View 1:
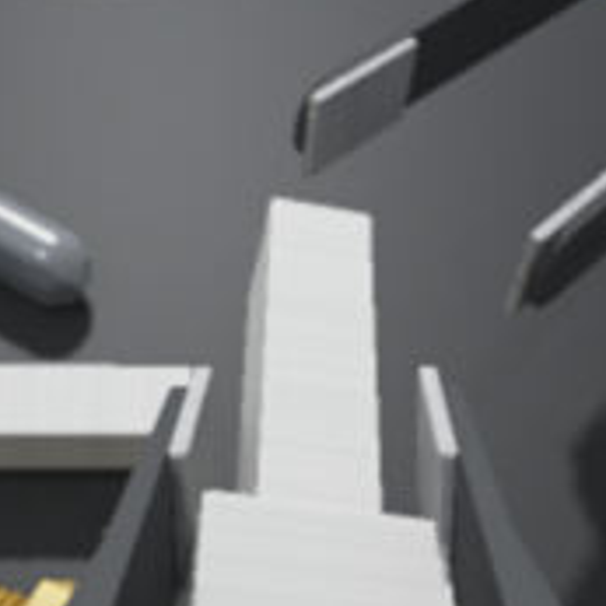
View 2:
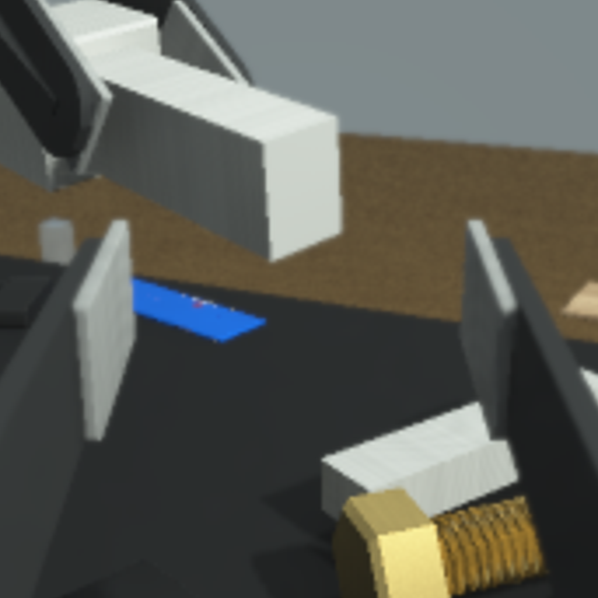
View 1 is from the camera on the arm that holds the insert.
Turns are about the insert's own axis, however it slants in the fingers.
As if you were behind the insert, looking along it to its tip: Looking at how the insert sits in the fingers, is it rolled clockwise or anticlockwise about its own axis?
Clockwise

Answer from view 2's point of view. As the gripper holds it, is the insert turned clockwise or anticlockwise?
Anticlockwise

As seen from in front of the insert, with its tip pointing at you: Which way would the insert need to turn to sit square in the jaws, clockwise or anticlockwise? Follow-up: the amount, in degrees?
Clockwise, 13 deg
